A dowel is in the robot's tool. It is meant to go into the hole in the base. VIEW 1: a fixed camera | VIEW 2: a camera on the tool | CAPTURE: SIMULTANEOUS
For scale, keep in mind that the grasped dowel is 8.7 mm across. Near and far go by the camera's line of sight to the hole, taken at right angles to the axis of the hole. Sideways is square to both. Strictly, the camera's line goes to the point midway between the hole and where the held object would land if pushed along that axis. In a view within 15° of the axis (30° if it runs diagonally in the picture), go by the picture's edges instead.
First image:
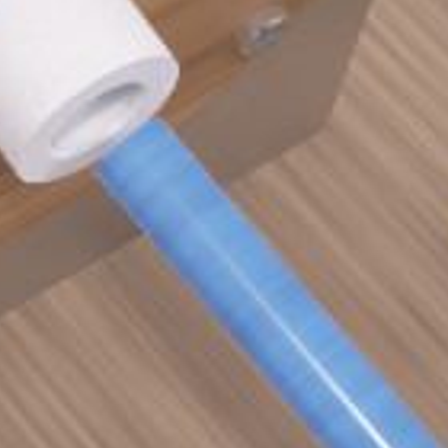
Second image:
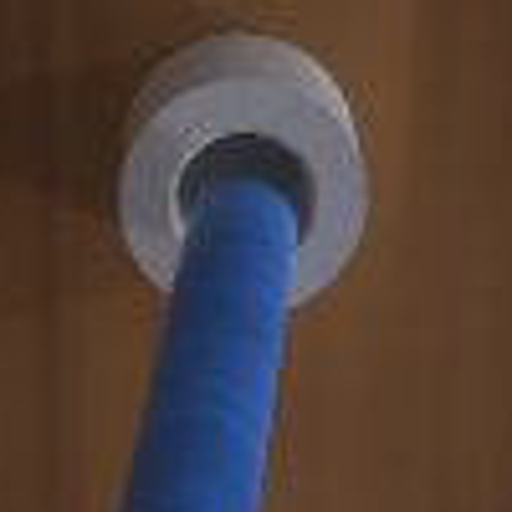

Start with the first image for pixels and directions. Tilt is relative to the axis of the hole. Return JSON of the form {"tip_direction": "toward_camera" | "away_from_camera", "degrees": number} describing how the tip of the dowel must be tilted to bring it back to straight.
{"tip_direction": "away_from_camera", "degrees": 8}
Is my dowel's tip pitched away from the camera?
No.
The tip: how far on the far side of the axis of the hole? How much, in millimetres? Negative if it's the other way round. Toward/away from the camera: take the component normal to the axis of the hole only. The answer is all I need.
0.5
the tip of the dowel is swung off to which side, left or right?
left
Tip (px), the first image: (127, 145)
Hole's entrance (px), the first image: (98, 120)
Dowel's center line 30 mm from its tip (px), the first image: (318, 371)
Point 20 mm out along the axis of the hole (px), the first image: (208, 273)
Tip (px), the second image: (241, 230)
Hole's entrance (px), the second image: (243, 201)
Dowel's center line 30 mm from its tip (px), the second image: (205, 421)
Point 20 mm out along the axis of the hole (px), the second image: (251, 289)
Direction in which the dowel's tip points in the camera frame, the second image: [0.11, -0.57, 0.82]
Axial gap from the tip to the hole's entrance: 3.9 mm
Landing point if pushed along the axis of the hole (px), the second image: (240, 214)
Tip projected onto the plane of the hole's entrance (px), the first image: (106, 116)
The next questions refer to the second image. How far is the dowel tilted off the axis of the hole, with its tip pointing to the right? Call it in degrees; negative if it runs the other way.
7
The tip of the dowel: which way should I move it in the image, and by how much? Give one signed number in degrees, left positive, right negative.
7°
